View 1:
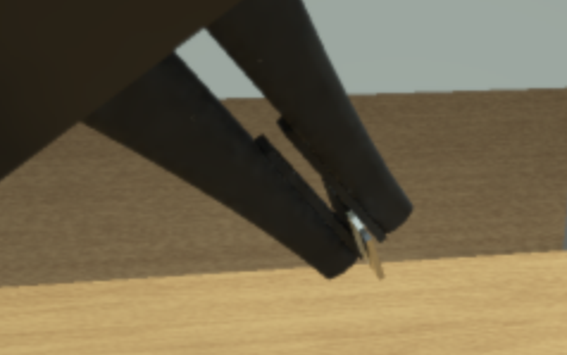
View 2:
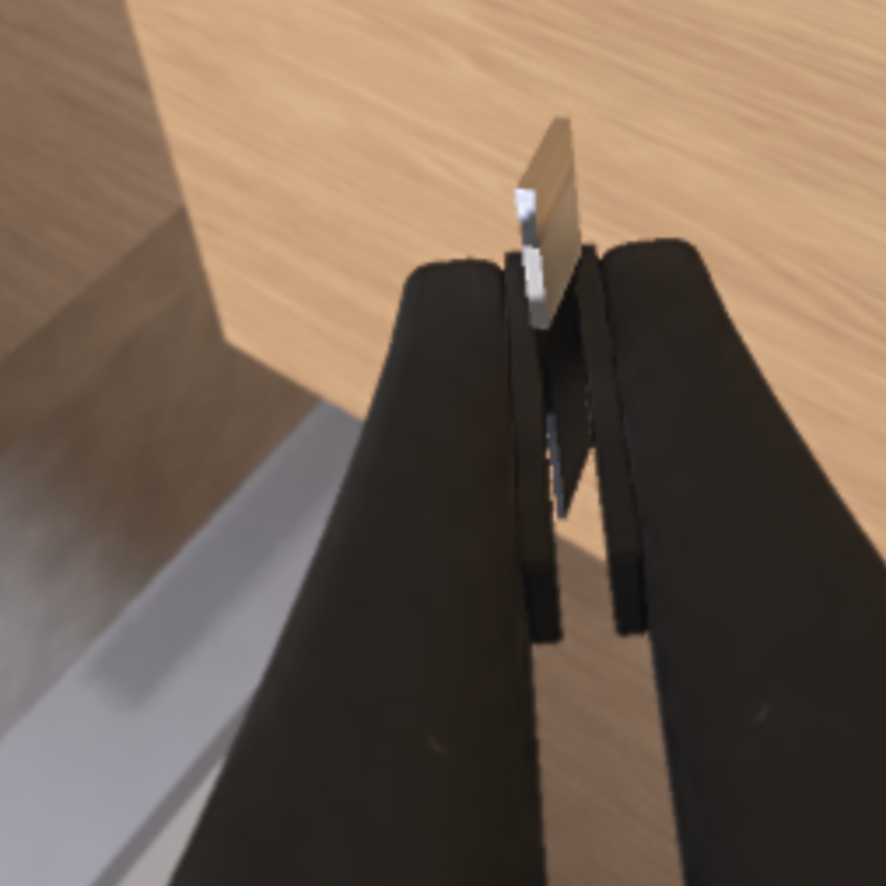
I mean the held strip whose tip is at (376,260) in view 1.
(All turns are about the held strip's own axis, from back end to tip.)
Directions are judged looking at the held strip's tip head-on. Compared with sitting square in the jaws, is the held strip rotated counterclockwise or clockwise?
Clockwise
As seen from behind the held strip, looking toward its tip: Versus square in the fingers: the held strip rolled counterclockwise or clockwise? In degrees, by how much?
Counterclockwise, 19°
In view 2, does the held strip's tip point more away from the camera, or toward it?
Toward
